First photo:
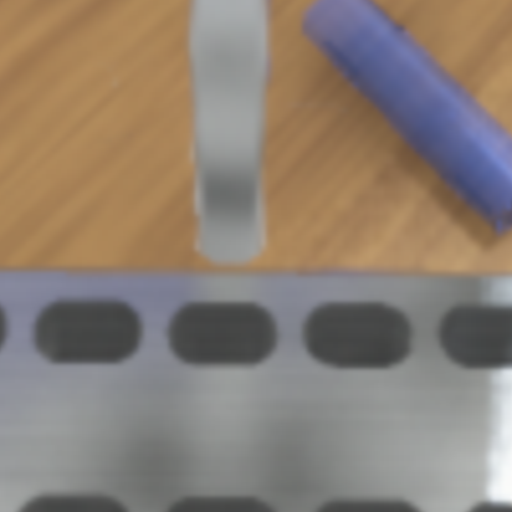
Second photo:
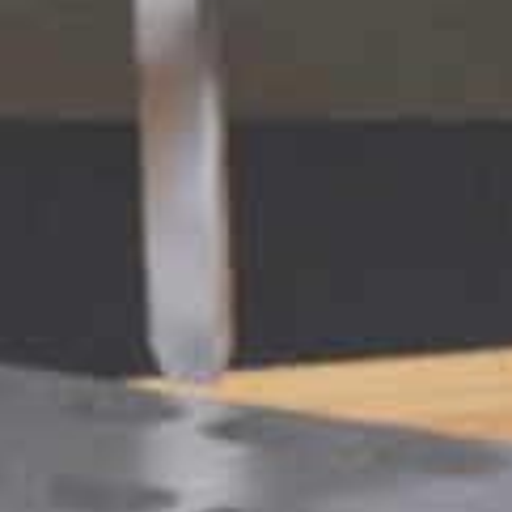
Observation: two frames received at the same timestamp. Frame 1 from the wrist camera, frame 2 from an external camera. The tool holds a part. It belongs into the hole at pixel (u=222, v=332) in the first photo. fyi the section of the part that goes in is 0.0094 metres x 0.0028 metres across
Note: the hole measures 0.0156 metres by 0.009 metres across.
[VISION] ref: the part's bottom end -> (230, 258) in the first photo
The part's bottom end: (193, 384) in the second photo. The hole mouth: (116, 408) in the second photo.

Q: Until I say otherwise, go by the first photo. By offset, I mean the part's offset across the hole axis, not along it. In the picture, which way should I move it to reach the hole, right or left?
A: left

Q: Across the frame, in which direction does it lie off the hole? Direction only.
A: right

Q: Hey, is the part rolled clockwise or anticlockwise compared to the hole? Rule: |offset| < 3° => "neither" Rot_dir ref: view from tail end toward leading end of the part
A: neither

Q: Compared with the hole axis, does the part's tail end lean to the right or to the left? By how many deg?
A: 0.5° left

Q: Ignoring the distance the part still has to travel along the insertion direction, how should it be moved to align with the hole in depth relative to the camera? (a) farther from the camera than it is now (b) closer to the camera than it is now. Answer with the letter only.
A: b

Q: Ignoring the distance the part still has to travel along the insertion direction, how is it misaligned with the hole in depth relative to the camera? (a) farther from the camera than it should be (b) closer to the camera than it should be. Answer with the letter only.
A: a
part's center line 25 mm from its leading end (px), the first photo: (229, 174)
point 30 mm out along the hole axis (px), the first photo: (222, 236)
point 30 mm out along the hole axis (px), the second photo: (102, 96)
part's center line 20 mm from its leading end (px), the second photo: (184, 180)
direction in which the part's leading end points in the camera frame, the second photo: [0.04, 0.94, 0.33]
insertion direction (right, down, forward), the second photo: [0.04, 0.94, 0.34]
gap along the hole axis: 0.2 mm
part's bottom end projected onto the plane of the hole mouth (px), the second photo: (193, 386)
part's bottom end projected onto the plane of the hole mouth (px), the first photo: (230, 258)

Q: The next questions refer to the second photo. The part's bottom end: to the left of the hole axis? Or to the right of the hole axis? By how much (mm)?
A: 7.6 mm right

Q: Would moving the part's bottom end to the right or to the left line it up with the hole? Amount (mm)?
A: 7.6 mm left
